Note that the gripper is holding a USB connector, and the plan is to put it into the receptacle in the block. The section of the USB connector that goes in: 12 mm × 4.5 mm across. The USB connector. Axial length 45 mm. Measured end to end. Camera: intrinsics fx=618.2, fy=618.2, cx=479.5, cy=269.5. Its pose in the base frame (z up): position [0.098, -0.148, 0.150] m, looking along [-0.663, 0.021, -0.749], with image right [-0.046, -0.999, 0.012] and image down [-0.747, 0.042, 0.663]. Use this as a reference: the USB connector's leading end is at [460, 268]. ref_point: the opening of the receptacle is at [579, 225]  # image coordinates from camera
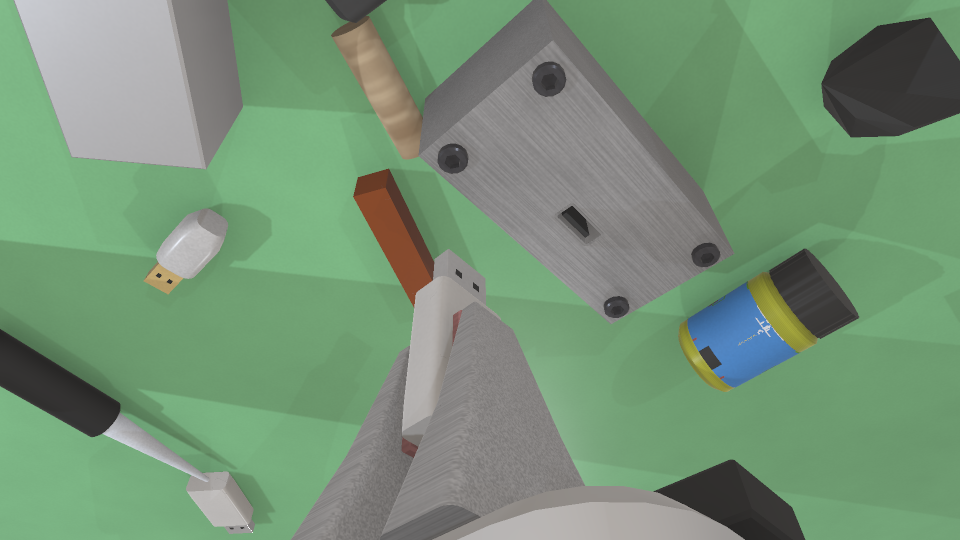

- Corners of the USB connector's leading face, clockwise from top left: [434, 258], [448, 247], [486, 278], [471, 288]
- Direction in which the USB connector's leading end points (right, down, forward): [0.00, -0.66, 0.75]
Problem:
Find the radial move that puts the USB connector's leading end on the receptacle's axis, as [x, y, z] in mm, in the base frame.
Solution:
[-3.5, -28.9, 0.0]
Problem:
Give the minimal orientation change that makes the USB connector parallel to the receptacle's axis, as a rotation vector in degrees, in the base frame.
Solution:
[1, 0, 0]
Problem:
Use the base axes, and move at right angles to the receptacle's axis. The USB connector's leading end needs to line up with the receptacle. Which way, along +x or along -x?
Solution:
-x
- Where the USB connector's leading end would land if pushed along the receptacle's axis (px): [461, 219]
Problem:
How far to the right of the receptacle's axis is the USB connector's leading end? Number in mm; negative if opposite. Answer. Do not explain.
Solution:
-28.6
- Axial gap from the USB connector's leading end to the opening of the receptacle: 18.2 mm
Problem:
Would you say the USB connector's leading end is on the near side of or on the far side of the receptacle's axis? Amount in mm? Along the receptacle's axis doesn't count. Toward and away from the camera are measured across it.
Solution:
5.7 mm to the near side
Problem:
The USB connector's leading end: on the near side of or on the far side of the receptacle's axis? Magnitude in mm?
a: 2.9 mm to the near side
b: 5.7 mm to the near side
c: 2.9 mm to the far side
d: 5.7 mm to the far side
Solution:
b
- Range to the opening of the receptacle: 15.5 cm
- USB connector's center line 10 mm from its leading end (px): [459, 299]
